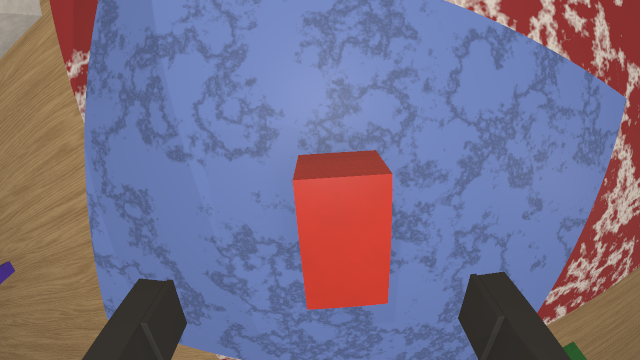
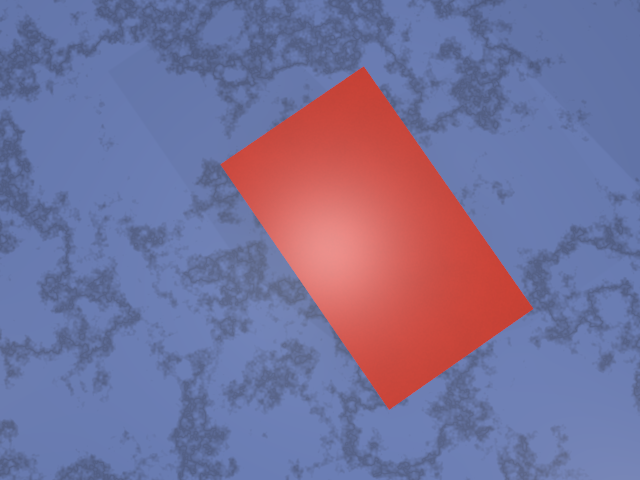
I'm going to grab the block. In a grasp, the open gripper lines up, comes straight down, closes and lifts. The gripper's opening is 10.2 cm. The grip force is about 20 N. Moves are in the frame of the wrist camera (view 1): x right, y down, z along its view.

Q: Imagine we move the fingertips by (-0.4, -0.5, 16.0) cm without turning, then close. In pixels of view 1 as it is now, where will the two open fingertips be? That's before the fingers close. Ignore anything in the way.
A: (255, 226) and (377, 223)

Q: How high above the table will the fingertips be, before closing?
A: 2.1 cm

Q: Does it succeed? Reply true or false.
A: false

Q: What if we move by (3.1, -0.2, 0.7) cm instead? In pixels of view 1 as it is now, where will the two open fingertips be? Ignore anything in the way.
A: (265, 297) and (519, 278)

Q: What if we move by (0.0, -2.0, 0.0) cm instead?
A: (175, 248) and (468, 243)

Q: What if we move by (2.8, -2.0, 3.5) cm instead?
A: (268, 235) and (486, 227)
